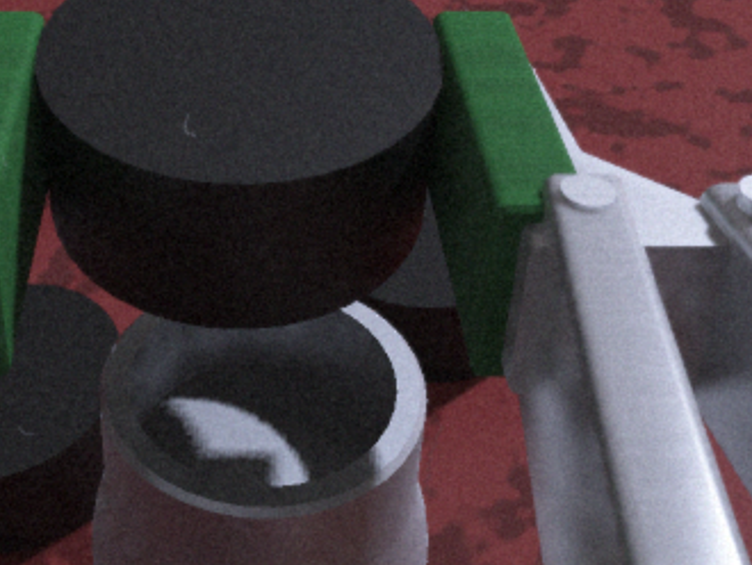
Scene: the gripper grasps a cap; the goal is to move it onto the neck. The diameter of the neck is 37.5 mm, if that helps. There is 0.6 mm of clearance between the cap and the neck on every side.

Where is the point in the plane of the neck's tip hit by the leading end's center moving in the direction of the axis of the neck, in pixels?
(236, 307)
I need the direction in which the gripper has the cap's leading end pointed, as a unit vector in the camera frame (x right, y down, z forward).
[0.00, 0.81, 0.59]
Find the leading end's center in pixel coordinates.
(237, 188)
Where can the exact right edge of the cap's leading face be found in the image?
(423, 192)
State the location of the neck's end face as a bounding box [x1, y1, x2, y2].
[106, 276, 420, 506]
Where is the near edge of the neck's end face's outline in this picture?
(262, 507)
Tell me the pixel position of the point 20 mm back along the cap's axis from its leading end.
(239, 48)
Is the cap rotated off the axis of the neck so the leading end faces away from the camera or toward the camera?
away
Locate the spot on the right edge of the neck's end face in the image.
(419, 381)
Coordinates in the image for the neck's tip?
(262, 378)
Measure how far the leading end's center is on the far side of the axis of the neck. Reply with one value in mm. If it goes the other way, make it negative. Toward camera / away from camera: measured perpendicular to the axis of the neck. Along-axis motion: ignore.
+12.0
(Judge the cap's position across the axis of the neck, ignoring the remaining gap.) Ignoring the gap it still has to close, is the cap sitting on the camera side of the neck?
No
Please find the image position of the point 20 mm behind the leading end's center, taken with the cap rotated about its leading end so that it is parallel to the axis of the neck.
(238, 37)
